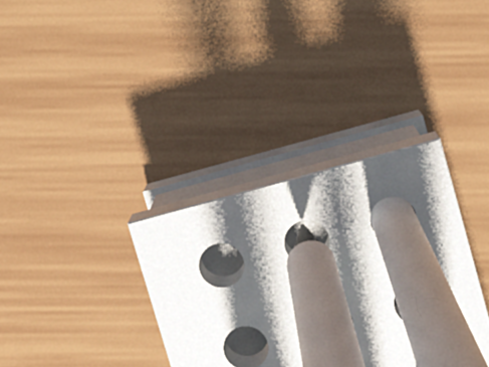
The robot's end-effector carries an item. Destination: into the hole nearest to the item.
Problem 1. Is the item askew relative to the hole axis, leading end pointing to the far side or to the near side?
Near side
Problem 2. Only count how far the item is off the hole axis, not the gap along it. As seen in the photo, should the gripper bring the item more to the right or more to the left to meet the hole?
It should bring it more to the right.
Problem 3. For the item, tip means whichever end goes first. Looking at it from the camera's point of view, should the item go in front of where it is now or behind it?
behind
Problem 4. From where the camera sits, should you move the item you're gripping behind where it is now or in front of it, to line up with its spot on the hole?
Behind
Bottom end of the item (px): [302, 225]
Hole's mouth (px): [306, 242]
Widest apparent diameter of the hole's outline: 46 px
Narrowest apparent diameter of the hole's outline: 45 px
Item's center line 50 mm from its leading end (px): [327, 341]
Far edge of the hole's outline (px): [309, 264]
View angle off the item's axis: 27 deg
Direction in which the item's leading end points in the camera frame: [-0.05, -0.17, 0.98]
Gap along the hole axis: 1.8 mm
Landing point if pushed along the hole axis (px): [302, 223]
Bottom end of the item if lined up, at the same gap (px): [307, 245]
